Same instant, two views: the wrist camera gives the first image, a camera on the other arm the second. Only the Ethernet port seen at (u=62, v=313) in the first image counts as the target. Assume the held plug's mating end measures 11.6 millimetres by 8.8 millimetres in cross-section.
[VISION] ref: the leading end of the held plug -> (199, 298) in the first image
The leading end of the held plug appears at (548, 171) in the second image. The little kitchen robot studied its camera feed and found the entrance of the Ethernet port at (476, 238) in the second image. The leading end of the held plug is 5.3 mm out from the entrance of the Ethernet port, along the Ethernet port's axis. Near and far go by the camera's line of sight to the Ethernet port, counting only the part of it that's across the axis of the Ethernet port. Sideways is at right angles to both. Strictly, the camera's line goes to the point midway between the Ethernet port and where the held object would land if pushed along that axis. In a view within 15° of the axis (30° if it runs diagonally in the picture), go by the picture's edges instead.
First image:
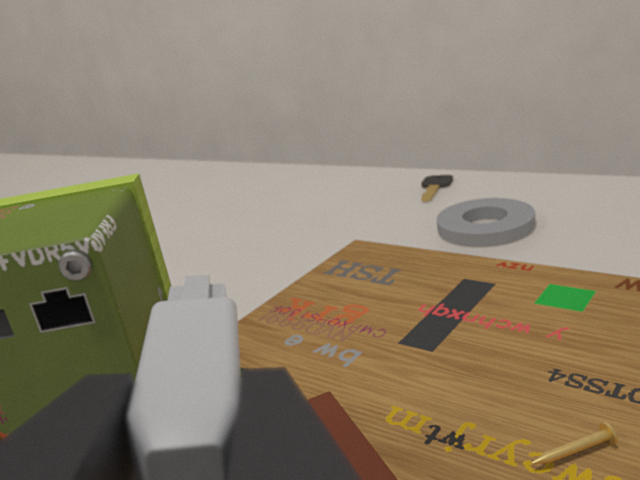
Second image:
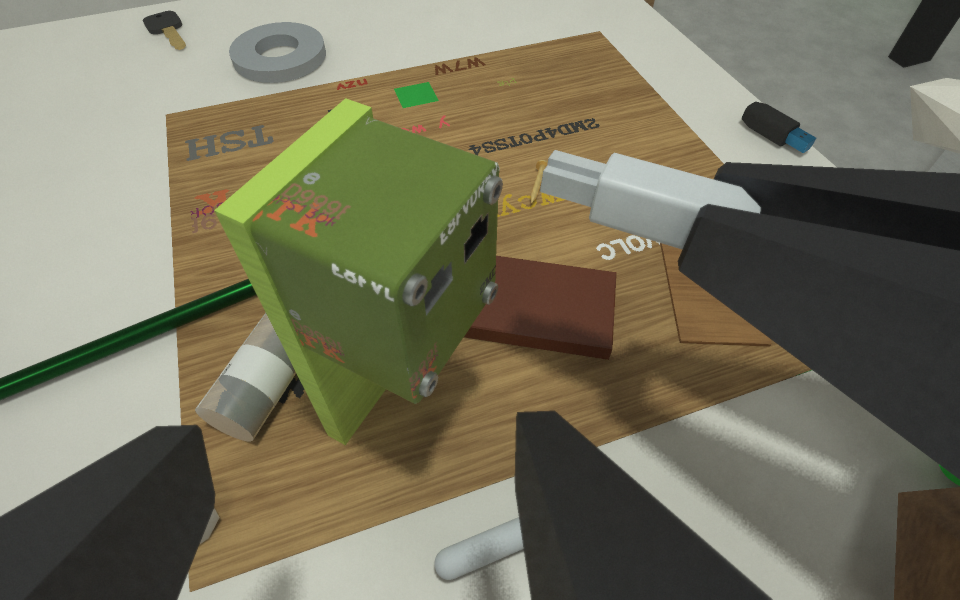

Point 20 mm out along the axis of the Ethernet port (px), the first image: (30, 361)
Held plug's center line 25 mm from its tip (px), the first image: (194, 359)
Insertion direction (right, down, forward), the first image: [-0.07, -0.37, 0.93]
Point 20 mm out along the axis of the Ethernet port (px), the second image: (549, 267)
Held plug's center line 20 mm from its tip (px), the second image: (618, 191)
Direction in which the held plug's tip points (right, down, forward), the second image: [-0.91, -0.33, 0.25]
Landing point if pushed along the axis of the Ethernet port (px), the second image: (530, 165)
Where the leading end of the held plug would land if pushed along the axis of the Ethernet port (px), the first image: (201, 287)
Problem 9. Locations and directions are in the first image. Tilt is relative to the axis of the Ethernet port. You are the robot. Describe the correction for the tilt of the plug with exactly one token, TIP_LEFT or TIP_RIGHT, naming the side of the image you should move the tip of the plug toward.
TIP_RIGHT
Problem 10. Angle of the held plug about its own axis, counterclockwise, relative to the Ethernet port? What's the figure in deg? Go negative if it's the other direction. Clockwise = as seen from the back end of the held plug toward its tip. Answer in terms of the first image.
-9.5
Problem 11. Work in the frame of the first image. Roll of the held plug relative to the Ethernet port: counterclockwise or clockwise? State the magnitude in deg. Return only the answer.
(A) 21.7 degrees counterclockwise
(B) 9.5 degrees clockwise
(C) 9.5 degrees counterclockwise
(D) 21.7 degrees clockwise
B
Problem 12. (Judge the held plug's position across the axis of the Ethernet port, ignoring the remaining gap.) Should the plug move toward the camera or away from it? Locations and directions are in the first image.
away
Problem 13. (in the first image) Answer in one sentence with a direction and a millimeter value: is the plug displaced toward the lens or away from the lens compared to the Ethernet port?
It is displaced 19.0 mm toward the lens.
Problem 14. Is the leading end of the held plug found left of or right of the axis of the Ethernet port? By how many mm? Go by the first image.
25.3 mm right
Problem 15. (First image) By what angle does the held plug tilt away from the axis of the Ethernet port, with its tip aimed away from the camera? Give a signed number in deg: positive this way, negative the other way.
2.8
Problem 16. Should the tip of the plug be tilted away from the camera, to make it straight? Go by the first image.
No
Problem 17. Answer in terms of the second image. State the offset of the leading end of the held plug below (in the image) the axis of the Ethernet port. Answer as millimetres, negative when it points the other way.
-22.7
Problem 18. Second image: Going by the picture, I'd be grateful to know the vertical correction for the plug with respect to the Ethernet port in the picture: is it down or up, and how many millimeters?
Down, 22.7 mm
